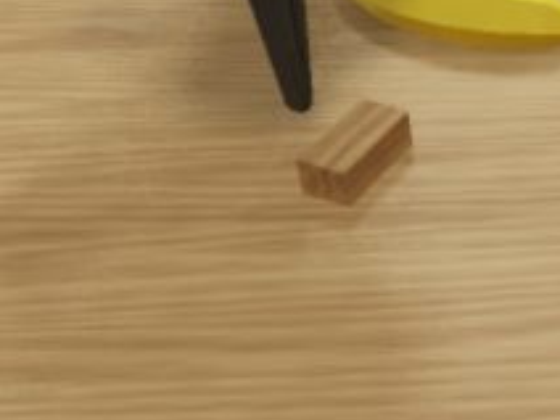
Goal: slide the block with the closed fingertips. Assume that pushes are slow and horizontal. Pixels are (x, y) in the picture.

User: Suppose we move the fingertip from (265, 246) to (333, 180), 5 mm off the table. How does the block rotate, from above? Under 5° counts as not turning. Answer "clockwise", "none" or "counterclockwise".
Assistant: none
